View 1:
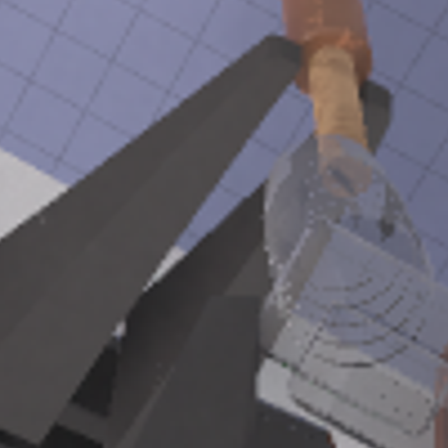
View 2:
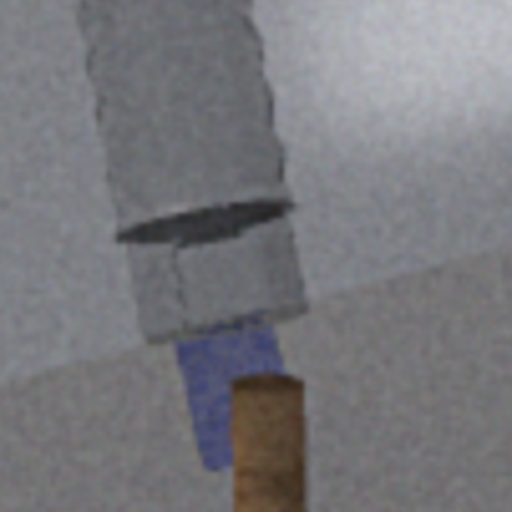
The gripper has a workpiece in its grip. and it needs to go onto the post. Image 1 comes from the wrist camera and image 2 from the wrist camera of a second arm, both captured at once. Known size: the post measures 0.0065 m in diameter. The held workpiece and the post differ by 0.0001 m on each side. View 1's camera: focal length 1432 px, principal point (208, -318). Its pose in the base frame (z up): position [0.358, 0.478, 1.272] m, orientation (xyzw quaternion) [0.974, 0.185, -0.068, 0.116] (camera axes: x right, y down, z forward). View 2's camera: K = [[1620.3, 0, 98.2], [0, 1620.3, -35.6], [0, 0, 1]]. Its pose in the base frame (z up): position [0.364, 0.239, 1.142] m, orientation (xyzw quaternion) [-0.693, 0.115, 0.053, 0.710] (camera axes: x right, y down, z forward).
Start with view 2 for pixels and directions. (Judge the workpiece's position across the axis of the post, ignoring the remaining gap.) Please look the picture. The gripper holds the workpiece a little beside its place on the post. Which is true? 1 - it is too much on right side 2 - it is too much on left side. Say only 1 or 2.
2
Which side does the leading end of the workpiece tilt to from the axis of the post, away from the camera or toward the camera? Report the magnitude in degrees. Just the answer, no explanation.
Toward, 19°
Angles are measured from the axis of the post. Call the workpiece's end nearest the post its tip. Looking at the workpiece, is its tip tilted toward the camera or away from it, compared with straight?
toward
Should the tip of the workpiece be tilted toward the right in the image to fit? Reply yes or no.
no
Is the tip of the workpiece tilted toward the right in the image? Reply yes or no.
yes
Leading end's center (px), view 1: (325, 193)
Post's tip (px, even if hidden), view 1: (347, 176)
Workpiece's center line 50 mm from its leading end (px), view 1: (379, 366)
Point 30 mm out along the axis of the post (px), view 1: (374, 354)
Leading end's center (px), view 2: (225, 328)
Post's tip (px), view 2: (267, 383)
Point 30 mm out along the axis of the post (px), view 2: (258, 41)
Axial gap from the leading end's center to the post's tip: 5.0 mm
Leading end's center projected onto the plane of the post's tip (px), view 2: (227, 384)
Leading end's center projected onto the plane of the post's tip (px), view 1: (322, 167)
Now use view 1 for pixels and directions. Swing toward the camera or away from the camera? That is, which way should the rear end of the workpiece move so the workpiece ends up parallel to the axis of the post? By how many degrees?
Away, 21°
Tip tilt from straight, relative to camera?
21° away from the camera.
